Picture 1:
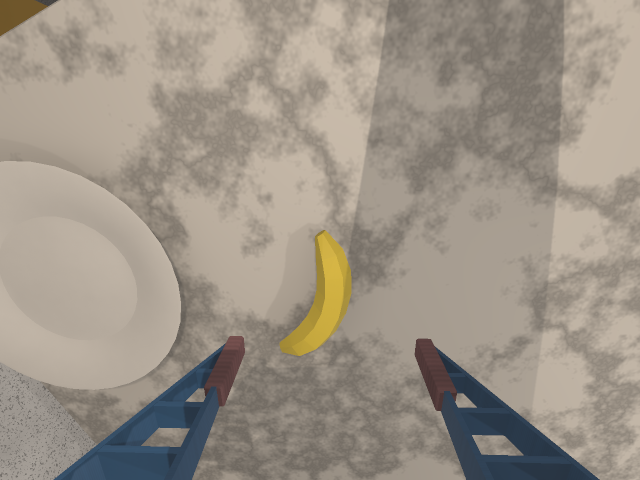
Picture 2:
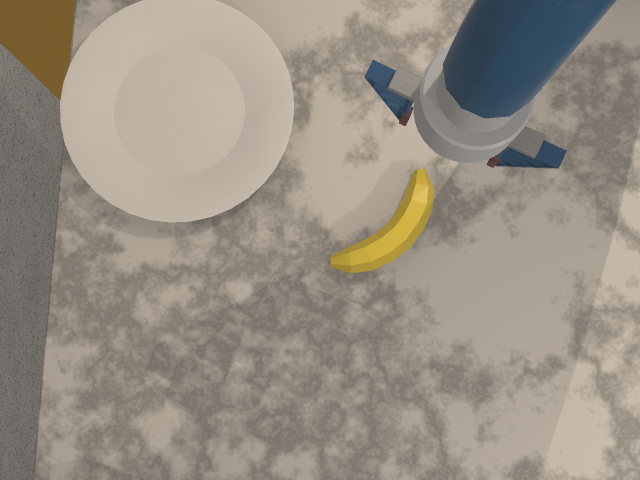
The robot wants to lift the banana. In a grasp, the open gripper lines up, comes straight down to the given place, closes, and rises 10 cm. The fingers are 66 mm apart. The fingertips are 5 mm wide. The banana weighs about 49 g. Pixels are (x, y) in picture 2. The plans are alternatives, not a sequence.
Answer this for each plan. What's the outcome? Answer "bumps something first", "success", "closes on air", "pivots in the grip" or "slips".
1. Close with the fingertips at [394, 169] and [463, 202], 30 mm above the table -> closes on air
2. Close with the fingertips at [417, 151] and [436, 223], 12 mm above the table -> slips
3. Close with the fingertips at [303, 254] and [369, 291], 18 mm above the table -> closes on air
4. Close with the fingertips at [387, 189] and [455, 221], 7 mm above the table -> success
